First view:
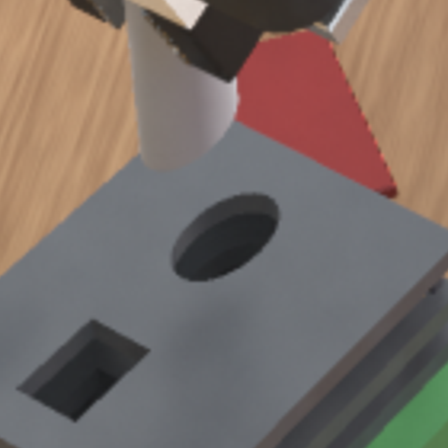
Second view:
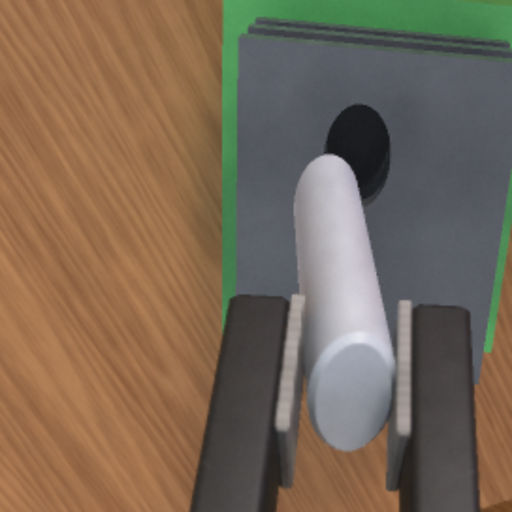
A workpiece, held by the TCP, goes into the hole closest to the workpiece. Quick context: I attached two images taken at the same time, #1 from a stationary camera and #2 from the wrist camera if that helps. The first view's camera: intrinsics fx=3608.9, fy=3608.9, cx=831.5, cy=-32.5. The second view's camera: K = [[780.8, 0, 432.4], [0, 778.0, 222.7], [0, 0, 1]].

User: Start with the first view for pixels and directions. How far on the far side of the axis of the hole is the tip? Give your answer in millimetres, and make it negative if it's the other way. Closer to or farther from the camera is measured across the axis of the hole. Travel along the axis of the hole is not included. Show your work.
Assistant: The first view: tip at (189, 127), hole at (225, 236)
The second view: tip at (326, 203), hole at (357, 158)
Let g be the gap along the axis, d the offset away from the first view's camera, and s the offset to the right in the first view
s ≈ -5.0 mm
In the first view it looks 20.7 mm out along the axis: 0.69 g + 0.72 d = 20.7
In the second view it looks 9.8 mm out along the axis: 0.32 g - 0.7 d - 0.64 s = 9.8
Solving: g = 27.0 mm, d = 2.9 mm
So: 2.9
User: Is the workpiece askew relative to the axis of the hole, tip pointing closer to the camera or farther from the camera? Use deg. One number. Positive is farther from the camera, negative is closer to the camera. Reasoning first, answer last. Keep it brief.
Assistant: Tip at (189, 127)
20 mm back along its center line: (184, 66)
If it were straight, that would be at (182, 49)
The difference has a component of 15.3 px closer to the camera
At about 3.78 px/mm, that's 15.3 / 3.78 = 4.0 mm
Its tail end leans asin(4.0 / 20) = 12° that way, so its tip points farther from the camera
So: 12
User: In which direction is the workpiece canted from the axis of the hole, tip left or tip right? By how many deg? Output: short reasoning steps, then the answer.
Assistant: Tip at (189, 127)
20 mm back along its center line: (184, 66)
If it were straight, that would be at (182, 49)
The difference has a component of 0.1 px right
At about 5.6 px/mm, that's 0.1 / 5.6 = 0.0 mm
Its tail end leans asin(0.0 / 20) = 0° that way
So: 0 degrees
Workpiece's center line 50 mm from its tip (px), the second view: (349, 372)
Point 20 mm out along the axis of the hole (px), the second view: (355, 187)
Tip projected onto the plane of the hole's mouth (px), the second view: (333, 161)
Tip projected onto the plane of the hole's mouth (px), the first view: (198, 228)
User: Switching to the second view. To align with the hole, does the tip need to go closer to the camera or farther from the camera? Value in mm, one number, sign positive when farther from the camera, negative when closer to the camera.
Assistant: -1.6
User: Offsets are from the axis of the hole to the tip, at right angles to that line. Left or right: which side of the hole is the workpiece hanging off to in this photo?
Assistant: left
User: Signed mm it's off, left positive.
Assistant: 5.5 mm
